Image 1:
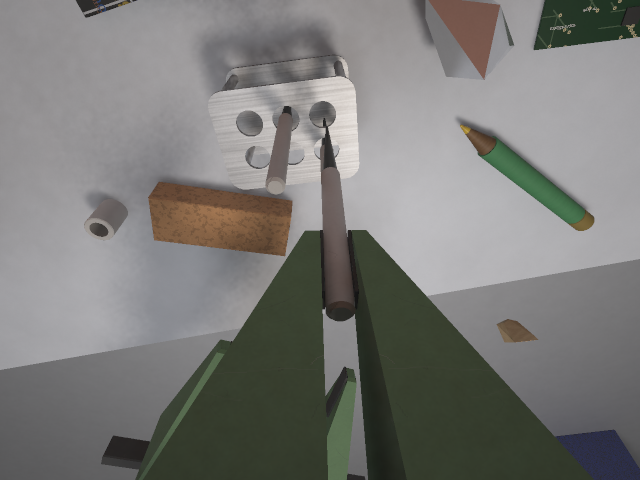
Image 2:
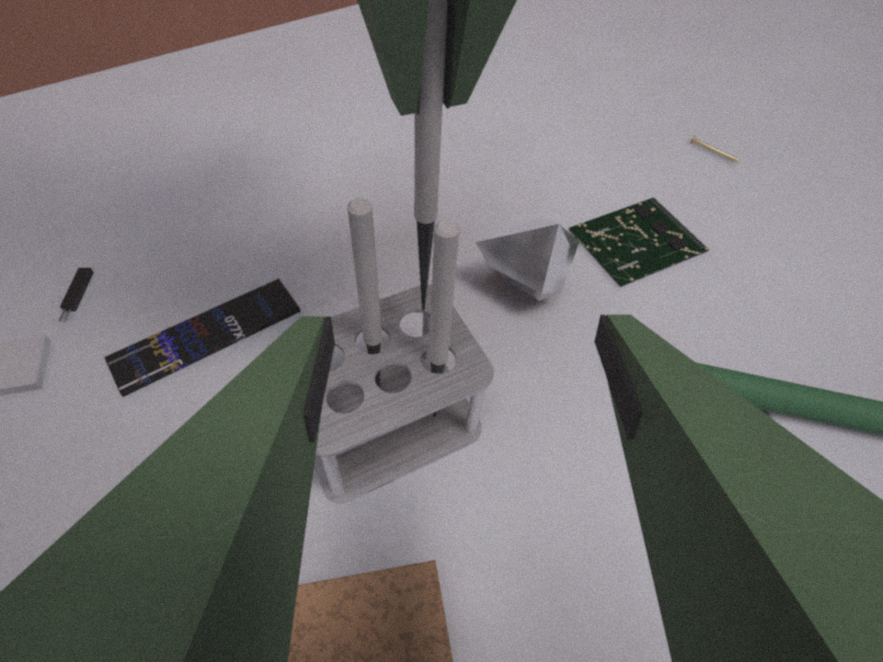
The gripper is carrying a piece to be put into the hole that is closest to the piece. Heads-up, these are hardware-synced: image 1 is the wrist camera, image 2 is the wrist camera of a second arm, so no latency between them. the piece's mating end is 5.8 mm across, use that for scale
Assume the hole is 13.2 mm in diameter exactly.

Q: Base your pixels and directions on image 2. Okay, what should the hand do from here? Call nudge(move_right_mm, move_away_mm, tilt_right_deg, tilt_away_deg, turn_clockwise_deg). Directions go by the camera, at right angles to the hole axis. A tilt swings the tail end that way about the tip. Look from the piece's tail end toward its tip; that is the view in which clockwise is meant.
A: nudge(-2.4, 1.6, 0, 1, 0)
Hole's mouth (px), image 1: [322, 114]
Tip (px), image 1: [326, 127]
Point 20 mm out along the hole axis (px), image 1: [323, 130]
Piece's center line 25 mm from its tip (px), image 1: [328, 151]
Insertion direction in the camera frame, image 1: [-0.02, -0.62, 0.78]
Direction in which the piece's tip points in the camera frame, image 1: [-0.01, -0.63, 0.78]
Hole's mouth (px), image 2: [416, 322]
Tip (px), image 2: [423, 308]
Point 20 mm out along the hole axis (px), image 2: [417, 288]
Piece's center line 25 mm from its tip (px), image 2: [424, 262]
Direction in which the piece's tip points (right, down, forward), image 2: [-0.04, 0.58, 0.81]
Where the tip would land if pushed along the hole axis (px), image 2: [422, 326]
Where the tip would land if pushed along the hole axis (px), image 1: [326, 119]

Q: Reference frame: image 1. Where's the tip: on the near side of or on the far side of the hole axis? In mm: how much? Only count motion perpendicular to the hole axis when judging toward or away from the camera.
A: Far side, 2.4 mm

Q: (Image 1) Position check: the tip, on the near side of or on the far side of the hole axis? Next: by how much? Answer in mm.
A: Far side, 2.4 mm
